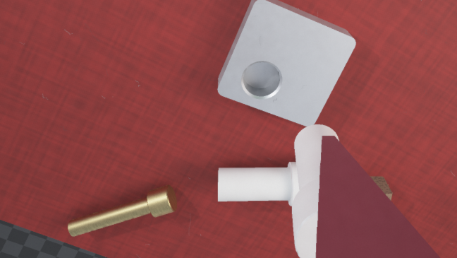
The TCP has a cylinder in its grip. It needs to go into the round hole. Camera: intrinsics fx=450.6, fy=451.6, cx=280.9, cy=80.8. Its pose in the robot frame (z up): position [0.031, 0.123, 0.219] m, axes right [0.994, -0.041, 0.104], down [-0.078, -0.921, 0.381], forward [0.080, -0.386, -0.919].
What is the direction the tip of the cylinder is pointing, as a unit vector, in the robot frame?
[0.07, -0.01, -1.00]
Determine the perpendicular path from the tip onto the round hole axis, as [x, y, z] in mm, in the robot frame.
[-20.3, 8.1, 0.0]
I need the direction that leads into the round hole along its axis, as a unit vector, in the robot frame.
[0.00, 0.00, -1.00]
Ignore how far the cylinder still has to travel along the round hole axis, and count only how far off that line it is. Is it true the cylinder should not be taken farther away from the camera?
Yes
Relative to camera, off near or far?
Far
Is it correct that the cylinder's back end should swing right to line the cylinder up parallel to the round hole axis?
Yes
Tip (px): (316, 144)
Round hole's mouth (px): (261, 80)
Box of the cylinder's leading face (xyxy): [294, 124, 338, 163]
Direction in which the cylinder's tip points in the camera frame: [-0.03, -0.38, 0.93]
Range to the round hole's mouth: 25.3 cm
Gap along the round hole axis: 60 mm
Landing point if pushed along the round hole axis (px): (298, 90)
